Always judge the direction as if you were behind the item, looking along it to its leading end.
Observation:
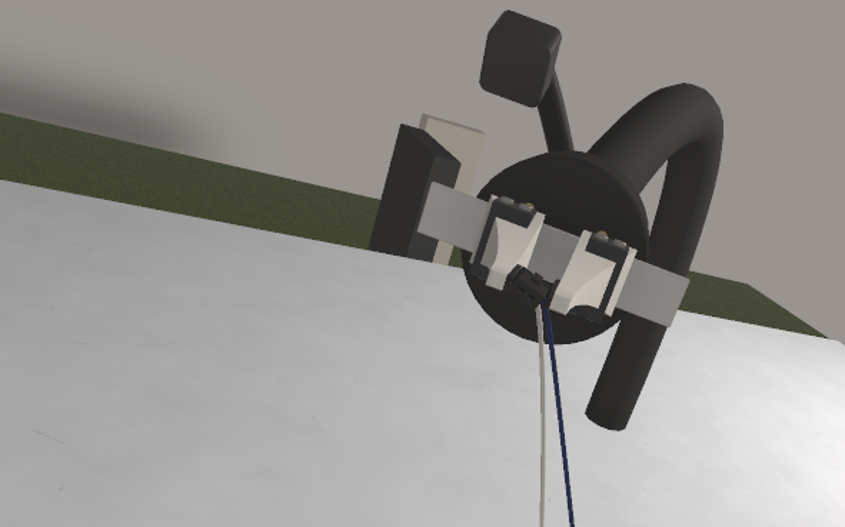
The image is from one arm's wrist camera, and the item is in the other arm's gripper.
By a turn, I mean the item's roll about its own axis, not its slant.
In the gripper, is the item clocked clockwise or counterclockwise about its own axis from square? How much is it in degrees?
counterclockwise, 18°
